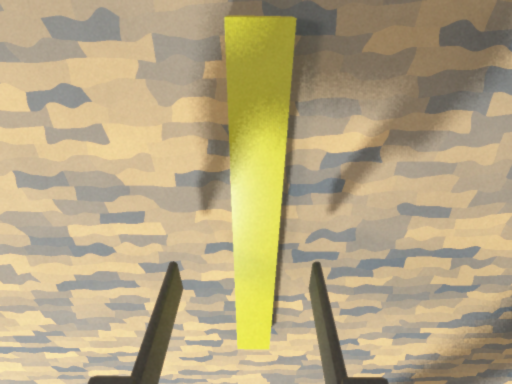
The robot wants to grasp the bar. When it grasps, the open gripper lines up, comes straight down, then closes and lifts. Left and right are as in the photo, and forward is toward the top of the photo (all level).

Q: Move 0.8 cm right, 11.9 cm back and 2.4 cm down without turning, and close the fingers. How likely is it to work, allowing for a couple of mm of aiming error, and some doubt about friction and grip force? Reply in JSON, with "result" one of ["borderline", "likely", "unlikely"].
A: {"result": "unlikely"}

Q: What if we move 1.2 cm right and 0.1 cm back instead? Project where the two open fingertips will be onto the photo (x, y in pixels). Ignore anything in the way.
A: (204, 276) and (333, 276)

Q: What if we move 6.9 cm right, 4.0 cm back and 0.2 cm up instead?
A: (311, 324) and (424, 325)

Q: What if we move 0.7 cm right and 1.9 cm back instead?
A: (200, 298) and (320, 298)

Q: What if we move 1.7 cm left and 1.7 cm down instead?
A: (157, 249) and (274, 249)

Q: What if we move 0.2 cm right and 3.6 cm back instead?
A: (194, 316) and (306, 317)

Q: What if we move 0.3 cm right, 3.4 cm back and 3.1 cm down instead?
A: (204, 271) and (301, 271)

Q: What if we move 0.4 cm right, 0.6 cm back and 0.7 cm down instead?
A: (192, 272) and (314, 272)
